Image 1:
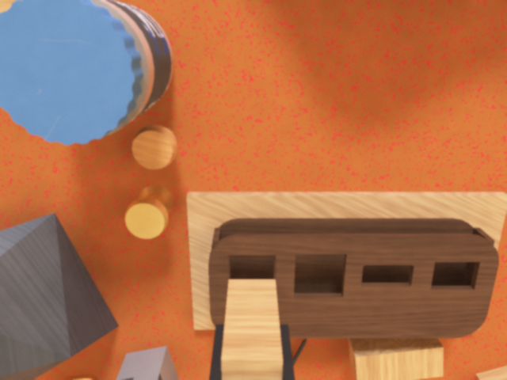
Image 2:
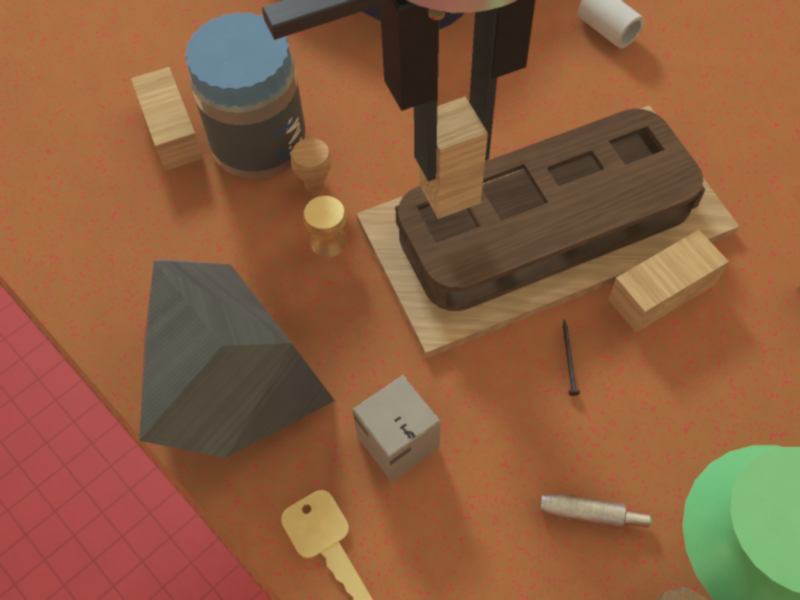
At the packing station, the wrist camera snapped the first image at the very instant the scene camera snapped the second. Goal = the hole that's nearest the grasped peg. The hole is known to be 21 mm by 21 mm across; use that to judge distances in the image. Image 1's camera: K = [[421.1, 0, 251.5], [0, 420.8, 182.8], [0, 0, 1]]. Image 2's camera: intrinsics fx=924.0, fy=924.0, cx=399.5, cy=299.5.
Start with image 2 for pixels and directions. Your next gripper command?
It's lined up and straight, so slide it straight in.

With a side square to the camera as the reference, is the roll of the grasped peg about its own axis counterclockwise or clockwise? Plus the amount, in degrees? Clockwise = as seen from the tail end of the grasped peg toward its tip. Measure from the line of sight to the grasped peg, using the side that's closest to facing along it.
counterclockwise, 27°
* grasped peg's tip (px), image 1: (252, 298)
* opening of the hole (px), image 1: (252, 276)
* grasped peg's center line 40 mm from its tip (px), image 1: (252, 368)
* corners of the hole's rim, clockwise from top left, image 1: (229, 256), (274, 256), (273, 295), (230, 295)
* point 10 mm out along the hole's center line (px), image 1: (252, 288)
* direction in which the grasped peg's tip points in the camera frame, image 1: [0.00, -0.35, 0.94]
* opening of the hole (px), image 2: (448, 216)
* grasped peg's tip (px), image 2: (449, 193)
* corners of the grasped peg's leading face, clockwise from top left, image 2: (418, 183), (460, 168), (480, 203), (438, 218)
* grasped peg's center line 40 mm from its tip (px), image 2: (452, 134)
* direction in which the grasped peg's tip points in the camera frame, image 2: [0.02, 0.48, 0.88]
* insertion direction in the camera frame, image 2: [0.02, 0.49, 0.87]
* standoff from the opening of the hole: 1.77 cm
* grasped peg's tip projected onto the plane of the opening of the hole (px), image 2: (448, 216)
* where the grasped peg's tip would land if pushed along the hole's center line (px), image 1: (252, 276)
